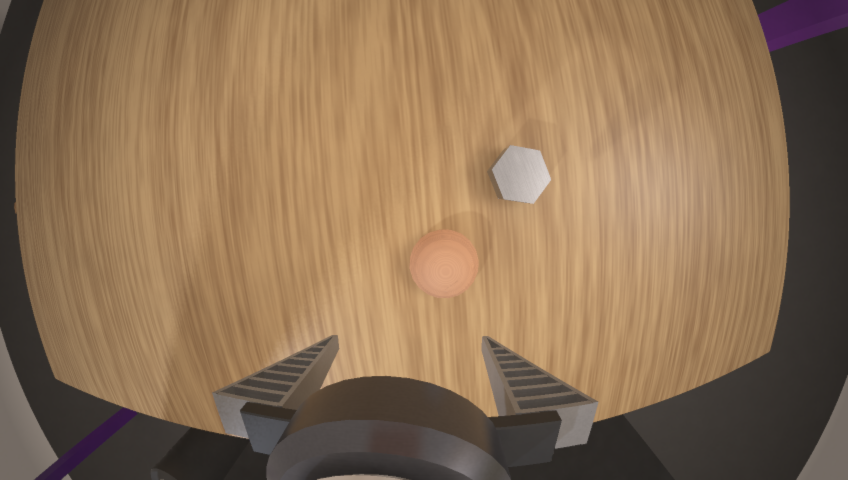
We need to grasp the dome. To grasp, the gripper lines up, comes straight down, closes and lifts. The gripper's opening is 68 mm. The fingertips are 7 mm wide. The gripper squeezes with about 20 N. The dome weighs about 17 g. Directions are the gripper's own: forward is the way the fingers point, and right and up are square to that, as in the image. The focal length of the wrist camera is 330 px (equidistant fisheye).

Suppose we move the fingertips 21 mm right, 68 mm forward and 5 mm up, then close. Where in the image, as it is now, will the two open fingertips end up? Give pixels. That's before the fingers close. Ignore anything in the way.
(395, 291) and (498, 290)

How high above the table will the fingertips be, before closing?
13 mm

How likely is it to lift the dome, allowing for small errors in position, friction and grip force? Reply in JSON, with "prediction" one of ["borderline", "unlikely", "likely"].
{"prediction": "unlikely"}

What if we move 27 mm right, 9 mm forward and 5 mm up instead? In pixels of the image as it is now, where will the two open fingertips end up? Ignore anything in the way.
(395, 326) and (531, 323)

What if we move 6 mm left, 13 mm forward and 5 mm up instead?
(333, 322) and (466, 323)

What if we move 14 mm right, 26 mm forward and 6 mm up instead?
(375, 313) and (501, 312)

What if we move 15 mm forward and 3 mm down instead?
(346, 334) and (477, 335)
